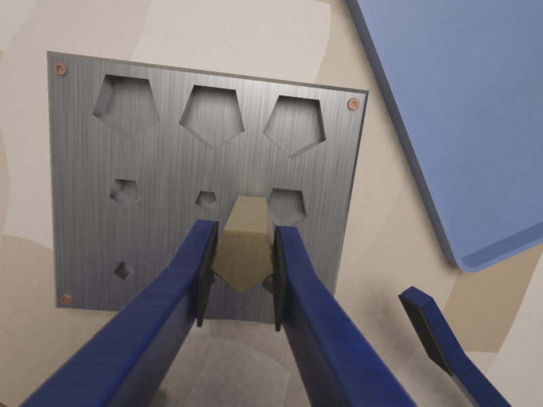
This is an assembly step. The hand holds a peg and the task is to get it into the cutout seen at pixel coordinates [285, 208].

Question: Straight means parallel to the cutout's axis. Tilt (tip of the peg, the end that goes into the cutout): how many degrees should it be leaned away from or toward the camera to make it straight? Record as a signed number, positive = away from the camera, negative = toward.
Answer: -4°

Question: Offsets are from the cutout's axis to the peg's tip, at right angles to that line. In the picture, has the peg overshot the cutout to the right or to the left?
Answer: It has overshot to the left.

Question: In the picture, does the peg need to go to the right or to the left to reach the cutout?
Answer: It needs to go to the right.

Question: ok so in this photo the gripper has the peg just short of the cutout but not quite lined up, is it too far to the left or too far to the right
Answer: too far to the left
